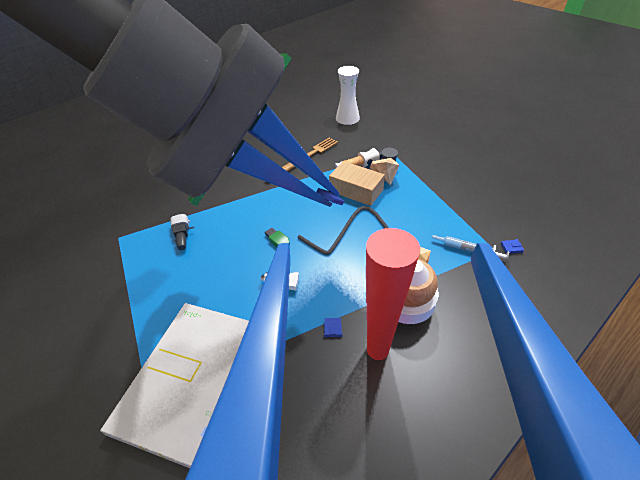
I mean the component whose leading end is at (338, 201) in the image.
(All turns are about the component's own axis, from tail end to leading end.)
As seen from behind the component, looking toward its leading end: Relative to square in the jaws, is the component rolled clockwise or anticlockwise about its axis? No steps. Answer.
Clockwise
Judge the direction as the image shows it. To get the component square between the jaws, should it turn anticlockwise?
No
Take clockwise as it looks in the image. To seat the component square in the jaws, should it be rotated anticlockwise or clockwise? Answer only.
Clockwise
